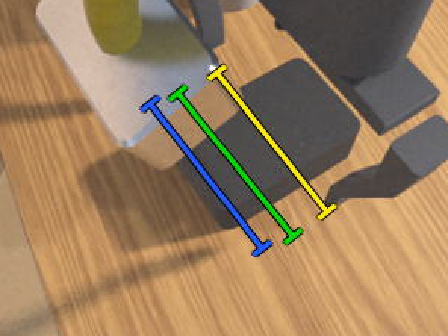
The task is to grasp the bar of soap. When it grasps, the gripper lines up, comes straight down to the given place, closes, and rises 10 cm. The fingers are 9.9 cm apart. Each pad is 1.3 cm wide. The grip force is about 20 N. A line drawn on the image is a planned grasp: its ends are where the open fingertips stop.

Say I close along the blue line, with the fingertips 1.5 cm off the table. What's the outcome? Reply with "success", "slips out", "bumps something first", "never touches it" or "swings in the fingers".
success
